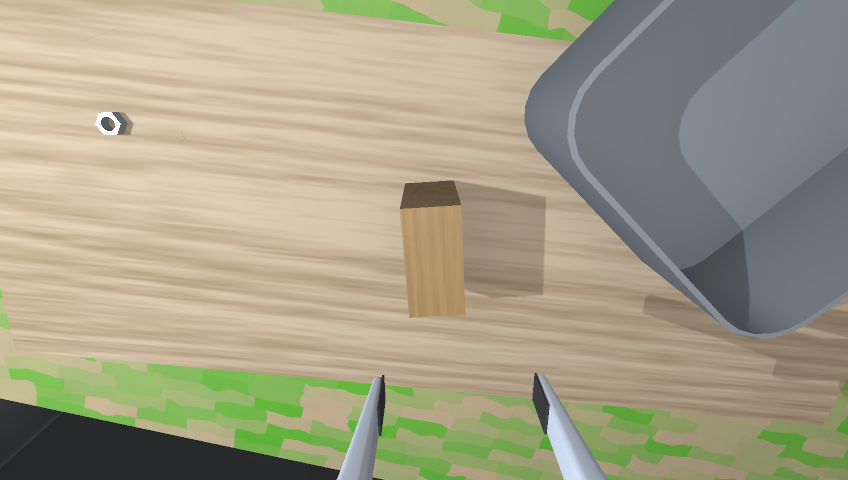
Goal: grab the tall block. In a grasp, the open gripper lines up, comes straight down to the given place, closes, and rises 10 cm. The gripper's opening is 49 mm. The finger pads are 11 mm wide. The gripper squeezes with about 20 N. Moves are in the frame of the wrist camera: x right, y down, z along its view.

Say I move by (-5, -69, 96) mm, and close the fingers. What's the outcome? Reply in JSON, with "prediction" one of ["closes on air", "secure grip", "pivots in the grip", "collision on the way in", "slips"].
{"prediction": "secure grip"}

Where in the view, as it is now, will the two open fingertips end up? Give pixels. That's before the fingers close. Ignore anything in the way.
(392, 204) and (480, 202)
